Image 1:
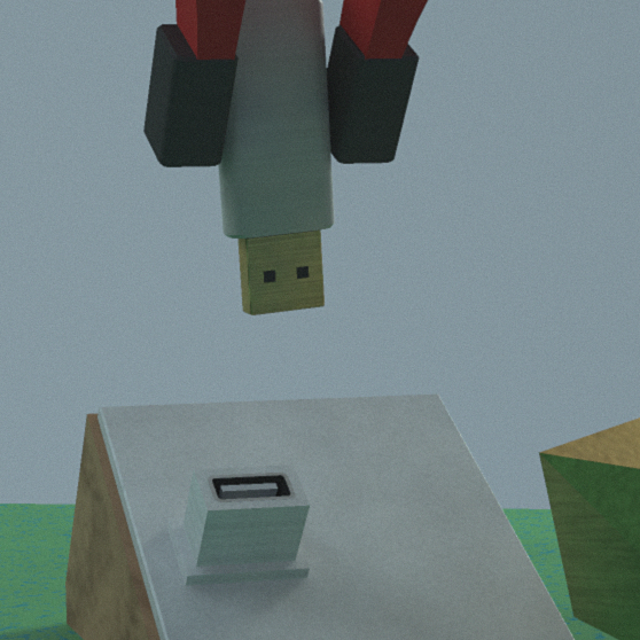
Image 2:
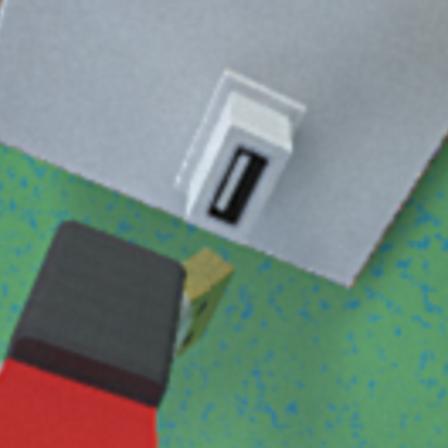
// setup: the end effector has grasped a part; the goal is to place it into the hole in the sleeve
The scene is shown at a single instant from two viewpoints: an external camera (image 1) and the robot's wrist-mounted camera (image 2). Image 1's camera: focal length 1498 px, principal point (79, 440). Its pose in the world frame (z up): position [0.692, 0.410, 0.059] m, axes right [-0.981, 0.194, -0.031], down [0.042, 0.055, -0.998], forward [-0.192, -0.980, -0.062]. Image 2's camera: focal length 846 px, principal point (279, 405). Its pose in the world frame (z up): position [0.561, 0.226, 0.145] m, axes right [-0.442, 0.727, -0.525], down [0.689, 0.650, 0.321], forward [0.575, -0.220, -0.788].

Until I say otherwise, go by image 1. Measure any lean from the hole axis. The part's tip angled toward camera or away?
toward

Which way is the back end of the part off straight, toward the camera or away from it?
Away from the camera, by 24.5°.

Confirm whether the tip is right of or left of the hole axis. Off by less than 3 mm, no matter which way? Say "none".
none

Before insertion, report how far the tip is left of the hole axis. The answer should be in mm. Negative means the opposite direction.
1.2

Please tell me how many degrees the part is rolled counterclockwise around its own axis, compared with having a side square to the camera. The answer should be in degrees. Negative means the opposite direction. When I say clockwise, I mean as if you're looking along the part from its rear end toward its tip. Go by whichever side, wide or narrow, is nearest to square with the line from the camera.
18.4

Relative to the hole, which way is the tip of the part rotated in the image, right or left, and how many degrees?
Right, 15.9 degrees

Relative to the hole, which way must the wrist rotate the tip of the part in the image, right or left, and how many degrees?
Left, 15.9 degrees

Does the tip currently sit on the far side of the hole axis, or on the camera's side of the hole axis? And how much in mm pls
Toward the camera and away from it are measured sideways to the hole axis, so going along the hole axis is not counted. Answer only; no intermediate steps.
far side, 4.1 mm

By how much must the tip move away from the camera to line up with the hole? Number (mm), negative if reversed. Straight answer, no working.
-4.1

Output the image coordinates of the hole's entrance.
(251, 487)

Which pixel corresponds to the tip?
(283, 309)

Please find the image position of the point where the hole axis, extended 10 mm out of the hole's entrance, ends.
(261, 442)

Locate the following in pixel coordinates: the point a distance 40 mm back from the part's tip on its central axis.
(267, 43)

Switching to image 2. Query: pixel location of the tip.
(204, 294)

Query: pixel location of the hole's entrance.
(237, 187)

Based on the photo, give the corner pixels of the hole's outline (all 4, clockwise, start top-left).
(238, 144), (270, 159), (235, 227), (205, 214)

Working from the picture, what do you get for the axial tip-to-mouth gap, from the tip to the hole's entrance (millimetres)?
33.4 mm

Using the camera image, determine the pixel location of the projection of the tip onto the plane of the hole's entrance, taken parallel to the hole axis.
(213, 173)

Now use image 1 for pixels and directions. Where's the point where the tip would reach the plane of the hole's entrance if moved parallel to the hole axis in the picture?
(247, 470)

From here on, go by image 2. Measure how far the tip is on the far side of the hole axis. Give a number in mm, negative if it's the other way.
-2.0

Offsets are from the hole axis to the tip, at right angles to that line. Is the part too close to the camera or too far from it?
Too close
